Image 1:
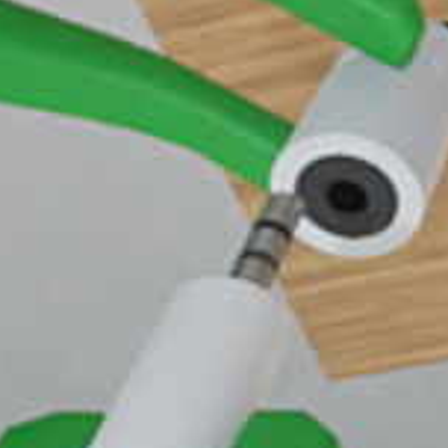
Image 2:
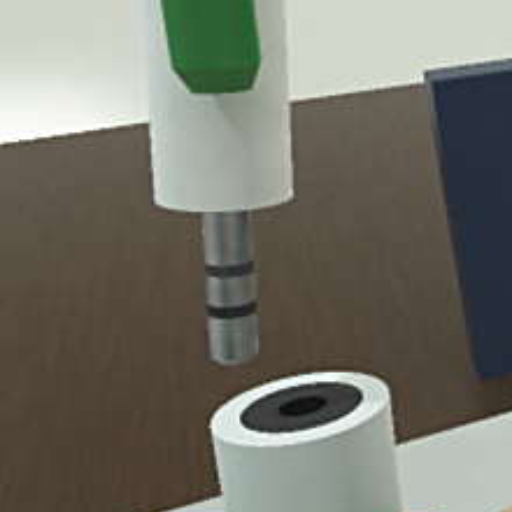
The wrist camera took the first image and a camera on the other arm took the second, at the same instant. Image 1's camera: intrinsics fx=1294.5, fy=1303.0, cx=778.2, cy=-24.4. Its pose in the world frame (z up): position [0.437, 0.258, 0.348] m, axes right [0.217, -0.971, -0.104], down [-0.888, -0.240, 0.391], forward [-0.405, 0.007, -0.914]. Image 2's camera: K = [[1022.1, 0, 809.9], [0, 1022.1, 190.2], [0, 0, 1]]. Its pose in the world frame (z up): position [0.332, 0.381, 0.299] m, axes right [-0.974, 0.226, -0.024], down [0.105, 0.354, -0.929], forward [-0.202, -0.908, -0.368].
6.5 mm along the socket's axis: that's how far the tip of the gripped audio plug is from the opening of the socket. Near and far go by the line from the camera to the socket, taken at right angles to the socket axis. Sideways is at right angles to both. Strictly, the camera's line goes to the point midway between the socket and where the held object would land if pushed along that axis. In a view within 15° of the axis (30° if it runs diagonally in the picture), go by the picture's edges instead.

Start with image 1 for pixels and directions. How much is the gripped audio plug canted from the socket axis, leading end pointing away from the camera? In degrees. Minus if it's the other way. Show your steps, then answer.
Leading end at (287, 201)
20 mm back along its center line: (201, 380)
If it were straight, that would be at (196, 365)
The difference has a component of 12.9 px away from the camera
At about 9.59 px/mm, that's 12.9 / 9.59 = 1.3 mm
Its tail end leans asin(1.3 / 20) = 4° that way, so its leading end points towards the camera
=> -4
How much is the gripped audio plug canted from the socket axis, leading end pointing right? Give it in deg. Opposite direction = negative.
-3
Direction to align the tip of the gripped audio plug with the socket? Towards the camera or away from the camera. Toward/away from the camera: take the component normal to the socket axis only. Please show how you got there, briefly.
Image 1: leading end at (287, 201), socket at (346, 197)
Image 2: leading end at (234, 358), socket at (302, 406)
Let g be the gap along the axis, d the offset away from image 1's camera, and s the offset to the right in image 1
s ≈ -4.5 mm
In image 1 it looks 2.3 mm out along the axis: 0.65 g + 0.76 d + 0.02 s = 2.3
In image 2 it looks 5.0 mm out along the axis: 0.91 g - 0.23 d + 0.34 s = 5.0
Solving: g = 6.6 mm, d = -2.5 mm
=> away
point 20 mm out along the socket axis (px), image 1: (272, 347)
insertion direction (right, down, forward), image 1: [0.01, -0.46, 0.89]
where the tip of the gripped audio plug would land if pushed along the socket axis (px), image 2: (245, 429)
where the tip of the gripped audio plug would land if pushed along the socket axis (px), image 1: (311, 158)
